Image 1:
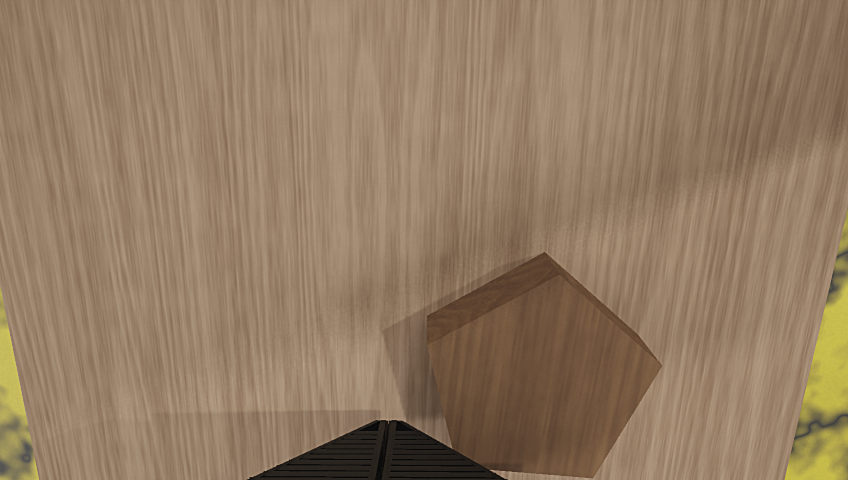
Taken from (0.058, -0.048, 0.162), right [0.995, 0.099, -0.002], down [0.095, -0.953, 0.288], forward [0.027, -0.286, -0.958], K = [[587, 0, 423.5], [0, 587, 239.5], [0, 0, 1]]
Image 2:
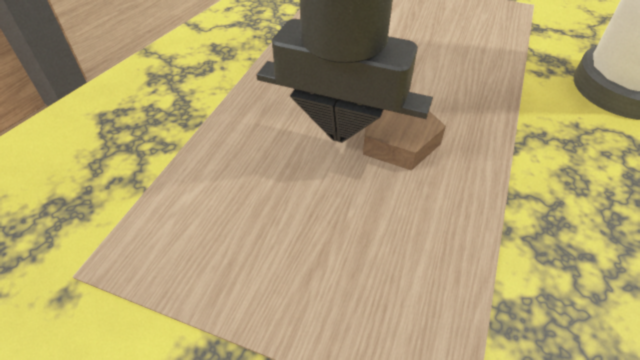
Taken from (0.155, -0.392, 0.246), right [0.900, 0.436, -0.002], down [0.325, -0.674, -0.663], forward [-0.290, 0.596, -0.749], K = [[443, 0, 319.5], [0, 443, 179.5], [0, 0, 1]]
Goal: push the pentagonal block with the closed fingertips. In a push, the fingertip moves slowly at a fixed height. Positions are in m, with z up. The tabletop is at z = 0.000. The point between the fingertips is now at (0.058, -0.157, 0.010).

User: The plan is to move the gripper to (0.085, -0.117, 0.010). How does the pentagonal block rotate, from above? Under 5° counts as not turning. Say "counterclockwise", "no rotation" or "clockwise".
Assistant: clockwise

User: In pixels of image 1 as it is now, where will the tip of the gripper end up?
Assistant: (493, 325)
